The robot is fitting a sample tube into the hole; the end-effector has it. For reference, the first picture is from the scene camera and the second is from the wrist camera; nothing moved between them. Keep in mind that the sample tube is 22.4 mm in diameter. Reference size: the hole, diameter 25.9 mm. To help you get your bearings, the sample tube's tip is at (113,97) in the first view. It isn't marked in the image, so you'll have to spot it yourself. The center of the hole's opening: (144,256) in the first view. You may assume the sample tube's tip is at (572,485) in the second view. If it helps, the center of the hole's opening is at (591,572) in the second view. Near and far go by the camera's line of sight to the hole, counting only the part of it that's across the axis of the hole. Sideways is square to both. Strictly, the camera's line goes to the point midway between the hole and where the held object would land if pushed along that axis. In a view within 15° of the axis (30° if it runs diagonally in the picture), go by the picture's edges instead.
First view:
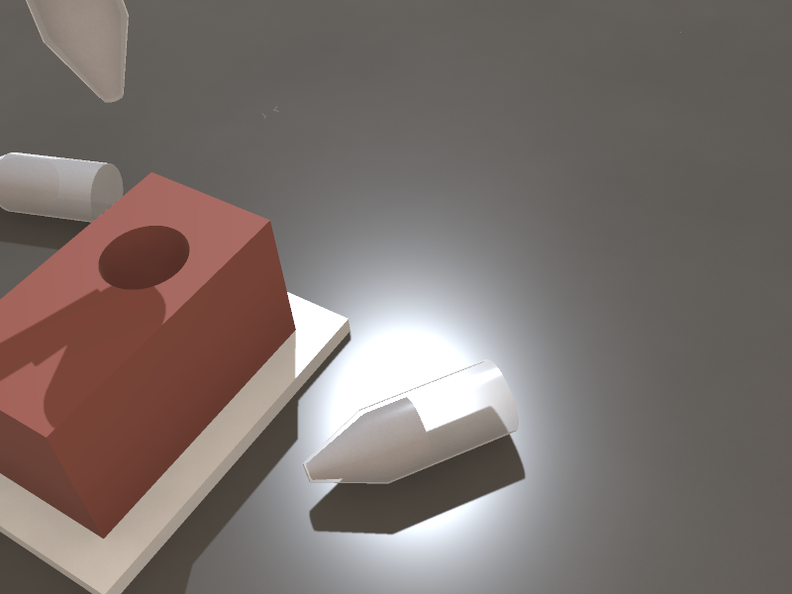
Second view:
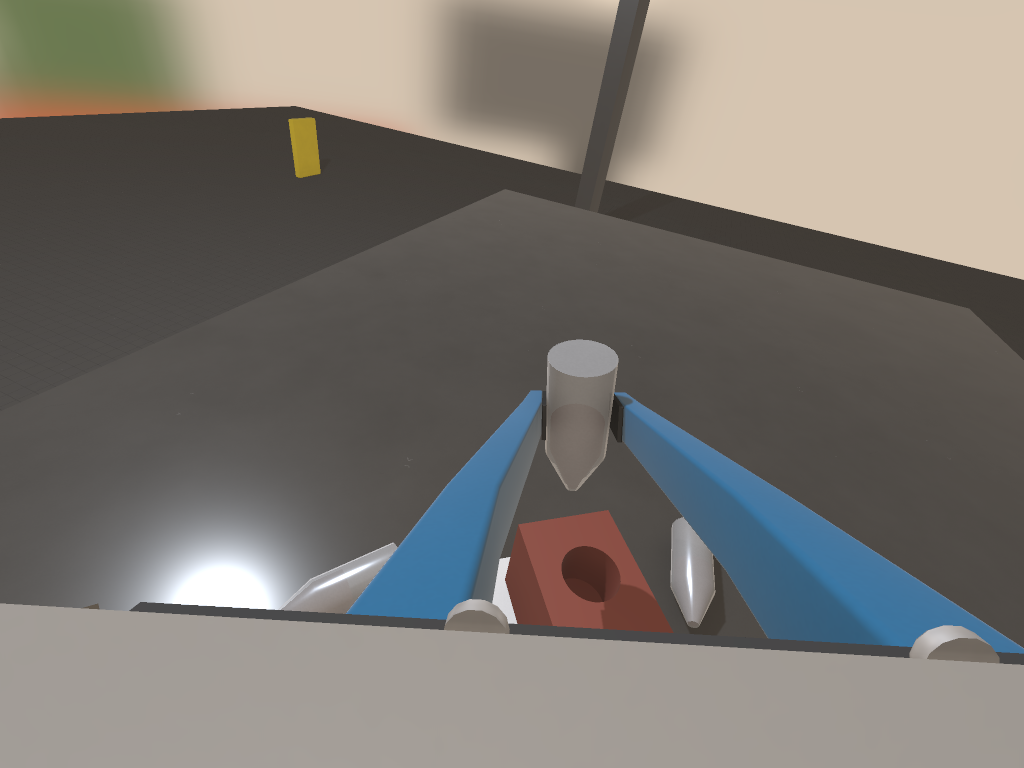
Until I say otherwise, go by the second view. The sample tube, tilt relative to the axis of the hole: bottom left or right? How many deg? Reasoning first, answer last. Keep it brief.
Bottom at (572,485)
50 mm back along its center line: (580,383)
If it were straight, that would be at (605,385)
The difference has a component of 23.7 px left
At about 3.05 px/mm, that's 23.7 / 3.05 = 7.8 mm
Its rear end leans asin(7.8 / 50) = 9° that way, so its bottom points right
Answer: Right, 9°
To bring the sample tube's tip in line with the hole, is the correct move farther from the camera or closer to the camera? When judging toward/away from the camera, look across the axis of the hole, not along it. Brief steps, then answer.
The second view: bottom at (572,485), hole at (591,572)
The first view: bottom at (113,97), hole at (144,256)
Let g be the gap along the axis, d the offset away from the second view's camera, and s the offset to the right in the second view
s ≈ -19.4 mm
In the second view it looks 25.5 mm out along the axis: 0.58 g + 0.82 d + 0.06 s = 25.5
In the first view it looks 42.6 mm out along the axis: 0.76 g - 0.08 d - 0.65 s = 42.6
Solving: g = 39.9 mm, d = 4.3 mm
Answer: Closer
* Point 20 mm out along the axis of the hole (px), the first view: (124,203)
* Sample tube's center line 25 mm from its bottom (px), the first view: (78,9)
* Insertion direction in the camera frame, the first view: [0.08, 0.69, 0.72]
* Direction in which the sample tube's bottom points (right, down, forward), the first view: [0.18, 0.77, 0.61]
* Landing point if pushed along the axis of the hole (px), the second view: (552,544)
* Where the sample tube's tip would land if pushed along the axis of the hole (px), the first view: (151,209)
